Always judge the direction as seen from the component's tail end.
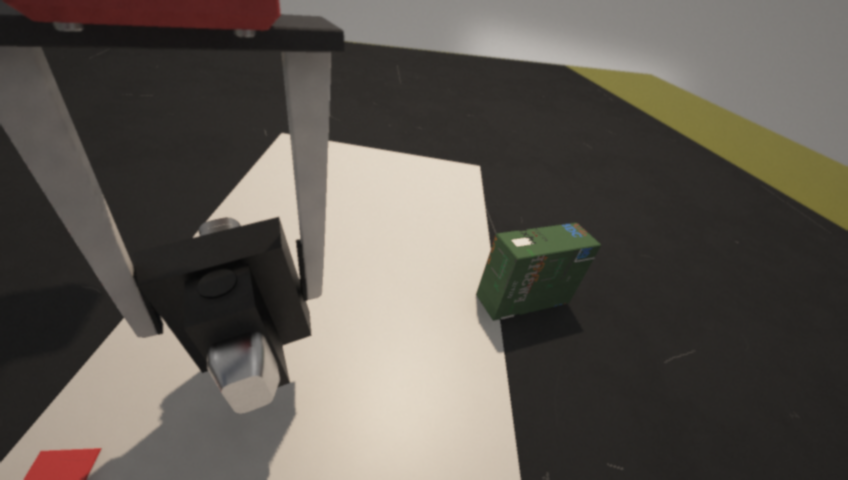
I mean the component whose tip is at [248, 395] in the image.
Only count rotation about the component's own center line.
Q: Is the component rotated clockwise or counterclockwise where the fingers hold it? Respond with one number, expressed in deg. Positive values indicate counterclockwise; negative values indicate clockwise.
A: -8.4
